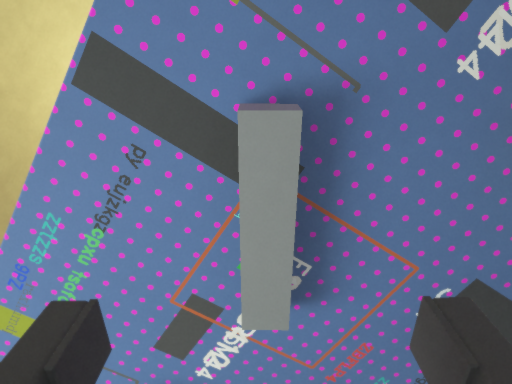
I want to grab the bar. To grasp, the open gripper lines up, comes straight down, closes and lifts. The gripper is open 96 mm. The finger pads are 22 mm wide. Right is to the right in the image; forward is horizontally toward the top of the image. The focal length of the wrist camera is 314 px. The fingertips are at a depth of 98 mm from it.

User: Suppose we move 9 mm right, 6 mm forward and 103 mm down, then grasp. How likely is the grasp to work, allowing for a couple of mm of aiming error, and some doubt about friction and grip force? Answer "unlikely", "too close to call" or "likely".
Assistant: too close to call

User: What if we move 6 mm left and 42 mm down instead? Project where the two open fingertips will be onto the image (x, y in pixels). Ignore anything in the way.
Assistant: (135, 248) and (357, 245)

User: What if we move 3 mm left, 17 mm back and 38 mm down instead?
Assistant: (145, 285) and (361, 283)
